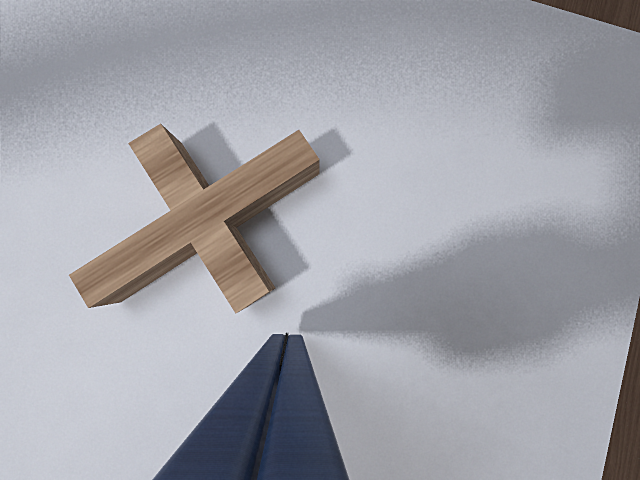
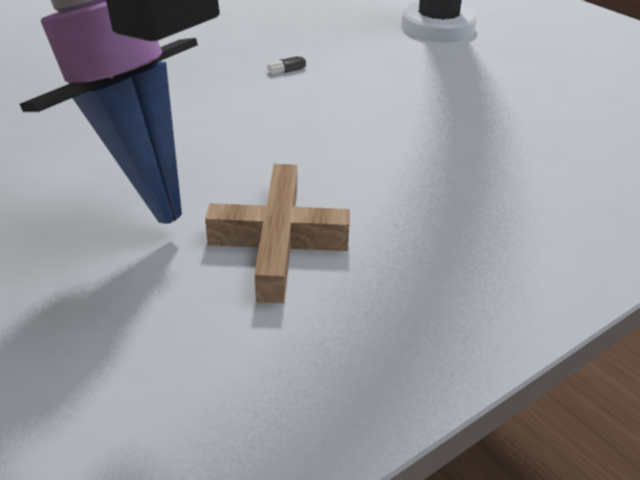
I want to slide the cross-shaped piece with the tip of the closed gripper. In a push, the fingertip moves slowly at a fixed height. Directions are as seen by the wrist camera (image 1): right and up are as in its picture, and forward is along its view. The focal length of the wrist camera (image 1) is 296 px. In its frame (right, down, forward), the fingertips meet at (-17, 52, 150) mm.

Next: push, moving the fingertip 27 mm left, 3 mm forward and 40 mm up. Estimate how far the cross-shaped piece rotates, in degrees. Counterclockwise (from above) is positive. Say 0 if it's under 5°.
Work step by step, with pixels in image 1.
The push goes from (287, 342) to (235, 262).
In image 1, it goes mostly up.
The center of mass is at (206, 219).
The push's line passes through the center of mass.
Pushing up, through the center of mass, slides it with almost no turn.
Answer: 0
